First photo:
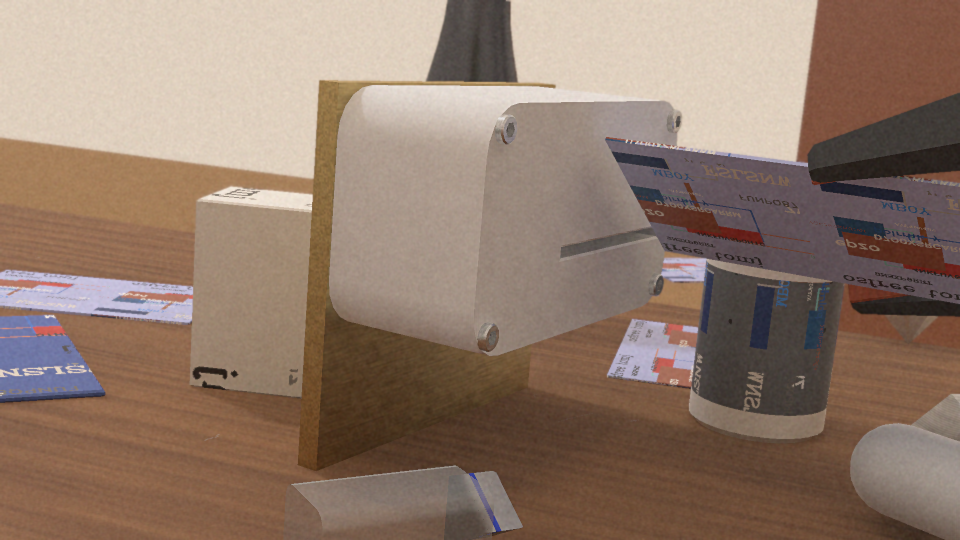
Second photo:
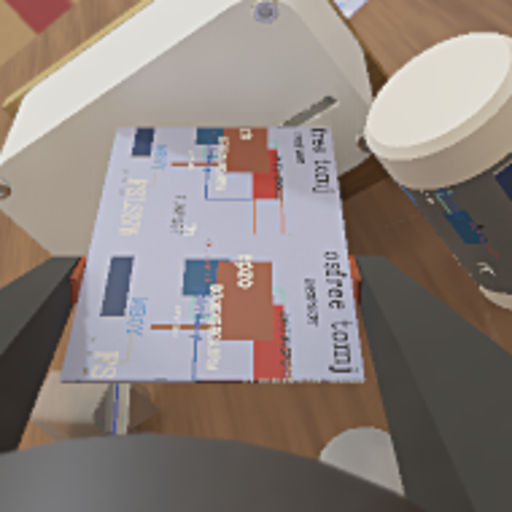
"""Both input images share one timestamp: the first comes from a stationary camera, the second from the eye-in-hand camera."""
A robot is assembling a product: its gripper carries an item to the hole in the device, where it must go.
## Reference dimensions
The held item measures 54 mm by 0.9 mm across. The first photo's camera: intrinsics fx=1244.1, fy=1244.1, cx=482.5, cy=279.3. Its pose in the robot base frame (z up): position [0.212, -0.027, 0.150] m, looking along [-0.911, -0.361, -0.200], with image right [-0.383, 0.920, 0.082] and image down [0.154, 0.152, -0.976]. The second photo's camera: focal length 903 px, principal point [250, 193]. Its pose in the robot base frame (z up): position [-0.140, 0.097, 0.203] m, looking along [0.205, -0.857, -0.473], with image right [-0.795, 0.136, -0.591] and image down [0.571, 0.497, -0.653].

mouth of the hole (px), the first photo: [613, 241]
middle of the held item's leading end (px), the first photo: [636, 197]
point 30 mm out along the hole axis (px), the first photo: [722, 261]
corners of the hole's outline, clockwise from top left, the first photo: [562, 247], [658, 226], [657, 236], [561, 259]
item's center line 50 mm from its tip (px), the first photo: [828, 227]
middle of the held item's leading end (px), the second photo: [223, 127]
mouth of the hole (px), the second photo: [245, 154]
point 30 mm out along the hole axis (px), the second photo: [244, 223]
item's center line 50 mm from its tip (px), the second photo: [218, 252]
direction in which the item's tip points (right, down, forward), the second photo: [0.00, -0.59, 0.81]
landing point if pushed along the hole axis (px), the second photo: [224, 119]
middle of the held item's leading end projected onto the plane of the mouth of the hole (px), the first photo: [621, 195]
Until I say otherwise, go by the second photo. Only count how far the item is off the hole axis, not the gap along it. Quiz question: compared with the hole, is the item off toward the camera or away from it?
Toward it
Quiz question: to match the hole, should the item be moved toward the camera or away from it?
Away from it
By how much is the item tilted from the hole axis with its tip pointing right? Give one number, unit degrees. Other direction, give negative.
0.0
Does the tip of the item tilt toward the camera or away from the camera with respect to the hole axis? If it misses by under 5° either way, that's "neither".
neither
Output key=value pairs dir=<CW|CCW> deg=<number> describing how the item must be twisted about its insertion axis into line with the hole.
dir=CCW deg=36.2
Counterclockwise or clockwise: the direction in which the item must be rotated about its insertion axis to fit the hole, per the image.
counterclockwise
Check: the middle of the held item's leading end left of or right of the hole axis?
left
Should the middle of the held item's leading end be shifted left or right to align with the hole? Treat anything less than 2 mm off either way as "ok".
right
